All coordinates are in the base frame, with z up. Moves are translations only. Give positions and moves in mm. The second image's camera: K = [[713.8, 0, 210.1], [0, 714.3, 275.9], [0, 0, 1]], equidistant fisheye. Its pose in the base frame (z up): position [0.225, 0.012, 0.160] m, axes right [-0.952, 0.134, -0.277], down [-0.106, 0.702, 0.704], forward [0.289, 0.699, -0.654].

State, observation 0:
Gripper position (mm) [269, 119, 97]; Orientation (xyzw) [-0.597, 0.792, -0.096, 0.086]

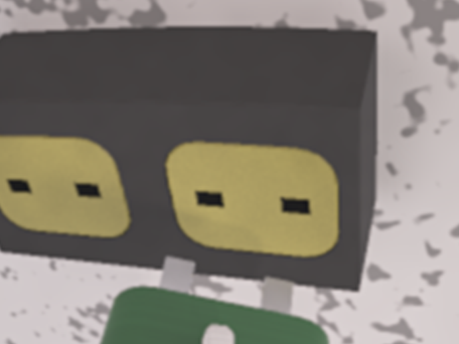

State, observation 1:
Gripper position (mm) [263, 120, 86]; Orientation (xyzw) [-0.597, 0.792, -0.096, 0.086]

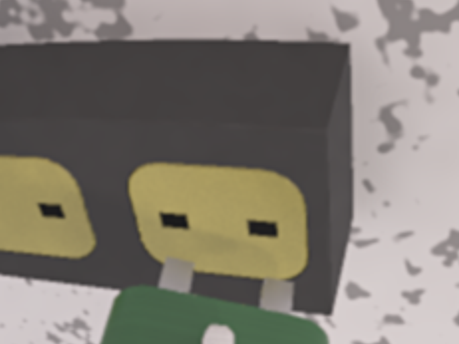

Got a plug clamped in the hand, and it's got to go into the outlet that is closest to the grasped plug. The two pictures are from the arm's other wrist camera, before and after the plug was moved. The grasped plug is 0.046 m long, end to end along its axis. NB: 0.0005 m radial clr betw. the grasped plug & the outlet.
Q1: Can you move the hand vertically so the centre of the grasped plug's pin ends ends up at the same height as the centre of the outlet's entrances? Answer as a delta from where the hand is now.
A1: [0, 0, -16]
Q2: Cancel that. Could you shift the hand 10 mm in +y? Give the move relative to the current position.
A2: [0, 10, 0]
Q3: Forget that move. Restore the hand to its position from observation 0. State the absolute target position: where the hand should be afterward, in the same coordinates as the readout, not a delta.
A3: [269, 119, 97]
